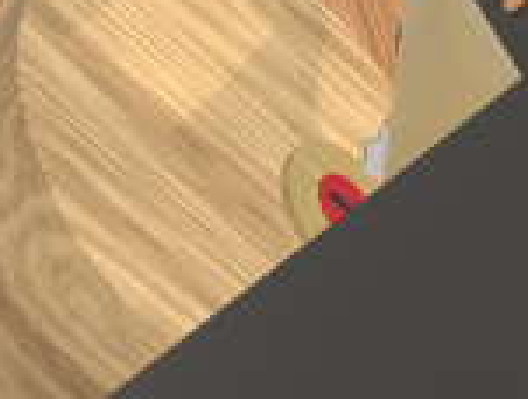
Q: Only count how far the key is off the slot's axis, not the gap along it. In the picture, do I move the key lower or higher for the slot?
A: Move it lower in the picture.

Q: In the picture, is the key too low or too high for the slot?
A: It's too high in the picture.

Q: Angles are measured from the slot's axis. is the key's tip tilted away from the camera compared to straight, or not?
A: no

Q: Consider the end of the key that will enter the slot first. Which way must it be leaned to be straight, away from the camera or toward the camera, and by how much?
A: Away from the camera, 9°

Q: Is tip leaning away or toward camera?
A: toward

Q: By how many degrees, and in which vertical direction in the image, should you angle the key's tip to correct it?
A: 14° up

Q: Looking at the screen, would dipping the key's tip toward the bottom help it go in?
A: No

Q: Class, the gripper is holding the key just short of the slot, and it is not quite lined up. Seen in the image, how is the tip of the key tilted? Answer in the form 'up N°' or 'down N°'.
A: down 14°
